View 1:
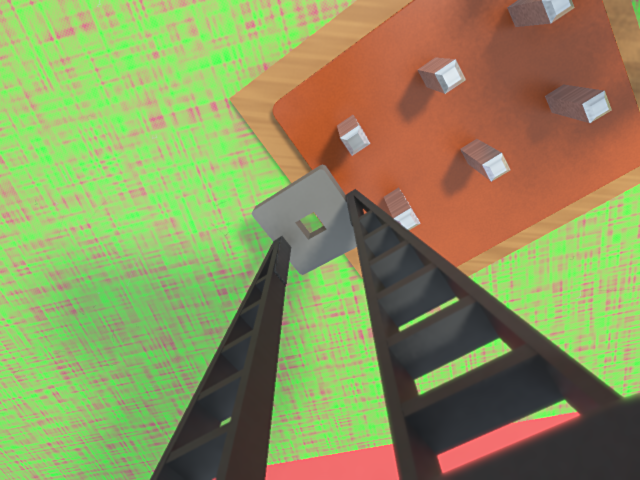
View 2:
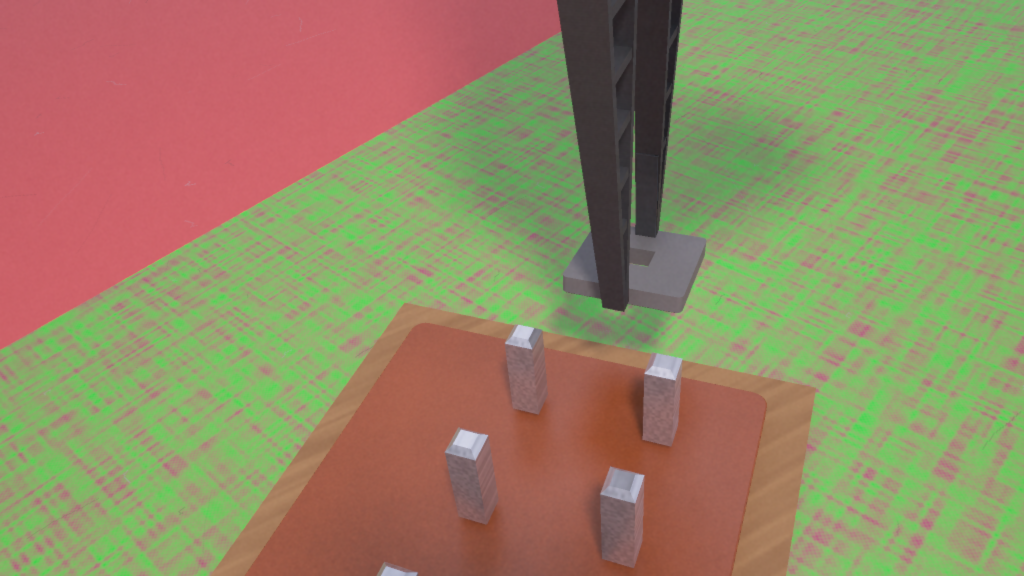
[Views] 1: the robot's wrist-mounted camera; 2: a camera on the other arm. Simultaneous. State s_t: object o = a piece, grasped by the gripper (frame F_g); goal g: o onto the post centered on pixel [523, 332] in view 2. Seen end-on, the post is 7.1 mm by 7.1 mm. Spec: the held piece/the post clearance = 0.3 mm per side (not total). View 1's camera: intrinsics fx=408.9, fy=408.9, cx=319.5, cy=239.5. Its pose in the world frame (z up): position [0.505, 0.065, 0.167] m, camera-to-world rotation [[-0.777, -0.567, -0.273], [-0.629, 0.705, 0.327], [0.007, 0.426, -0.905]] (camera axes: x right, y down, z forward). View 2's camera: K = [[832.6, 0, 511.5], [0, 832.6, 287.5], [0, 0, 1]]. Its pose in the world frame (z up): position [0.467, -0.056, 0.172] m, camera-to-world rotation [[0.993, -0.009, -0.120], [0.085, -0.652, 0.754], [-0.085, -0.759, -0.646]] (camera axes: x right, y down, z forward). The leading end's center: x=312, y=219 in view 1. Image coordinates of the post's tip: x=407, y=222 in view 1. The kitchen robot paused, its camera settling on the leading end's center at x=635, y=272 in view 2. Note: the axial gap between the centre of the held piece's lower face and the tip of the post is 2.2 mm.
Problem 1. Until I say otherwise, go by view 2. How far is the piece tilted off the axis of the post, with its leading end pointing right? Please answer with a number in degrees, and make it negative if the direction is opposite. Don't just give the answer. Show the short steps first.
Leading end at x=635, y=272
10 mm back along its center line: x=637, y=237
If it were straight, that would be at x=636, y=240
The difference has a component of 2.0 px right
At about 4.11 px/mm, that's 2.0 / 4.11 = 0.5 mm
Its rear end leans asin(0.5 / 10) = 3° that way, so its leading end points left
=> -3

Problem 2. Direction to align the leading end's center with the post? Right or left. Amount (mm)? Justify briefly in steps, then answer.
Leading end at x=635, y=272, post at x=523, y=332
Gap along the axis ≈ 2.2 mm
Pushed straight on, it lands at x=635, y=279
Its miss has a component of 114.5 px right
Scale that way ≈ 4.06 px/mm
Offset = 114.5 / 4.06 = 28.2 mm
=> Left, 28.2 mm

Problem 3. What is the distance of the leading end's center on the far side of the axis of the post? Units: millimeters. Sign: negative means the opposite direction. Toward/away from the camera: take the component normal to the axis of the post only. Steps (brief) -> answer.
View 2: leading end at x=635, y=272, post at x=523, y=332
View 1: leading end at x=312, y=219, post at x=407, y=222
Let g be the gap along the axis, d the offset away from view 2's camera, and s the offset to the right in view 2
s ≈ 28.2 mm
In view 2 it looks 12.0 mm out along the axis: 0.73 g + 0.68 d - 0.07 s = 12.0
In view 1 it looks -27.9 mm across the axis (right is positive): -0.91 d - 0.41 s = -27.9
Solving: g = 2.4 mm, d = 18.0 mm
=> 18.0

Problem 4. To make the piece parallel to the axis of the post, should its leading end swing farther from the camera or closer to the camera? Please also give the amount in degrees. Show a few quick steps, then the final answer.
If it were straight, the piece would be seen about 50° from end-on
It's seen about 58° from end-on
Its rear end leans 58 - 50 = 8° farther from the camera, so its leading end points closer to the camera
=> Farther, 8°

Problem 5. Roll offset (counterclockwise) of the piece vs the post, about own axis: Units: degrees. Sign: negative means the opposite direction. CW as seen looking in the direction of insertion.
0

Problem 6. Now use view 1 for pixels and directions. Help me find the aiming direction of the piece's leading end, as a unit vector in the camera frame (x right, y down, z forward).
[0.11, -0.49, 0.86]

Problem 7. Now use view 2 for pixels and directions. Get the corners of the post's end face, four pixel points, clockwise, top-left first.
x=518, y=324, x=534, y=328, x=528, y=339, x=512, y=336

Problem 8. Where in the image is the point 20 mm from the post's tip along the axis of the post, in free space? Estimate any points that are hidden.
x=516, y=267

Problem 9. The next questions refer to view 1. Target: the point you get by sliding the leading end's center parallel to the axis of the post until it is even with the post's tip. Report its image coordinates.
x=312, y=217

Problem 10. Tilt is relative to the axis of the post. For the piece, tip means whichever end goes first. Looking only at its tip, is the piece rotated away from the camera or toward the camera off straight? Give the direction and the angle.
Toward the camera, 3°

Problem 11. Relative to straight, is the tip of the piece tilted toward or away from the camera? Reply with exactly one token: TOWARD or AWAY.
TOWARD

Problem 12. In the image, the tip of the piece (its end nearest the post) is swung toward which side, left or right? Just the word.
right
